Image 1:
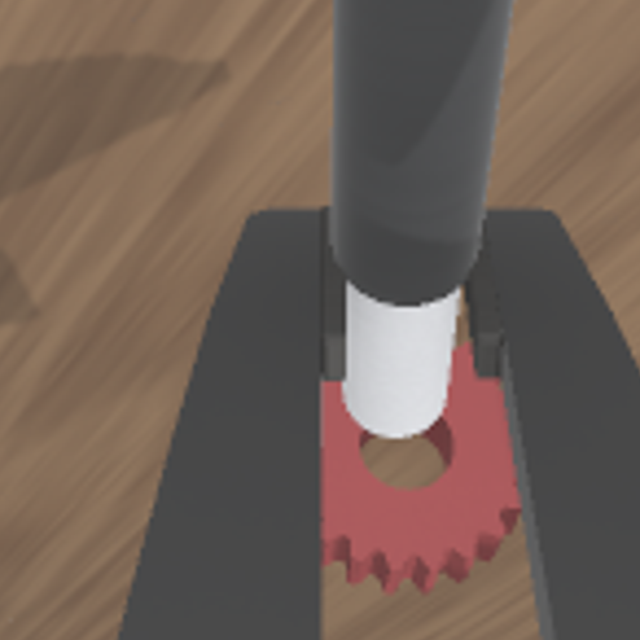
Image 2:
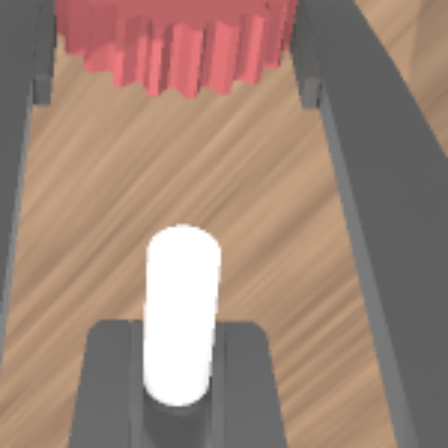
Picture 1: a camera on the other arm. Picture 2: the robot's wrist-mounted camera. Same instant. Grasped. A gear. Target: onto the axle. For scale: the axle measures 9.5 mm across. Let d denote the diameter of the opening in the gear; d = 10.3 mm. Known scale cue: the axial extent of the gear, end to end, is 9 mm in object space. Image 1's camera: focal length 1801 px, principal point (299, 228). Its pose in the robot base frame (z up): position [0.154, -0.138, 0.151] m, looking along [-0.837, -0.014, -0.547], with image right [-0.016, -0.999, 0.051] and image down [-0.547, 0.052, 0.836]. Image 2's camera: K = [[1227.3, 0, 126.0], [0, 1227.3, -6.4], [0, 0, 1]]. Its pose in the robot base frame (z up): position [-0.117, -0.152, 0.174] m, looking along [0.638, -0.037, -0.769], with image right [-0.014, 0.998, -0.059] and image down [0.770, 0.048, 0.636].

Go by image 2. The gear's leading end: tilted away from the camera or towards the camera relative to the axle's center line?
Towards

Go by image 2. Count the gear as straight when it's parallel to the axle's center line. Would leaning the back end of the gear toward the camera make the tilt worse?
No

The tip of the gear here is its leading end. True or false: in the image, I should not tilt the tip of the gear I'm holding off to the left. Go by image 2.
True

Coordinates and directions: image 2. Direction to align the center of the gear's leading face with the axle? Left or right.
Right

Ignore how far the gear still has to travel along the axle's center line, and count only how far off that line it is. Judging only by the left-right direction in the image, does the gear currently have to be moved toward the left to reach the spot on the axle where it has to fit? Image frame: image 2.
No

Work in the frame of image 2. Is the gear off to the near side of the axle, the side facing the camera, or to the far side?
far

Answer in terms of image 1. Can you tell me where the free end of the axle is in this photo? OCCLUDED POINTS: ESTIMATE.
(394, 390)

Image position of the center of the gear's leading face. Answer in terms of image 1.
(406, 444)

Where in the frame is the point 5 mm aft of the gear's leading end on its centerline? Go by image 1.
(403, 460)

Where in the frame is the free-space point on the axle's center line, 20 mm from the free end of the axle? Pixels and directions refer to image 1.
(388, 476)

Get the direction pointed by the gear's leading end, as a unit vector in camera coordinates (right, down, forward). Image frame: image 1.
[0.03, -0.46, -0.89]

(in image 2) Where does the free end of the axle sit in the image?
(184, 253)

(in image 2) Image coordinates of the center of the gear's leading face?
(172, 24)

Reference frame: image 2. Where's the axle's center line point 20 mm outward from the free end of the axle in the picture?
(191, 140)

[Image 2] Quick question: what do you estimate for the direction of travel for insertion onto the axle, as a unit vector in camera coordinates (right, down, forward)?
[-0.02, 0.80, 0.61]

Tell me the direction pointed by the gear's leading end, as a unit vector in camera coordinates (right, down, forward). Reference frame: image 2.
[-0.06, 0.83, 0.55]

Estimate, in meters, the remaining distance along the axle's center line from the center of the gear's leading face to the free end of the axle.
0.0310 m

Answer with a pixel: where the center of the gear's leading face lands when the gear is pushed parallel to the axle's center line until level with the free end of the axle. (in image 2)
(163, 205)

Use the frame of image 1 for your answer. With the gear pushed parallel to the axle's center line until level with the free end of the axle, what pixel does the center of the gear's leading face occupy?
(419, 309)
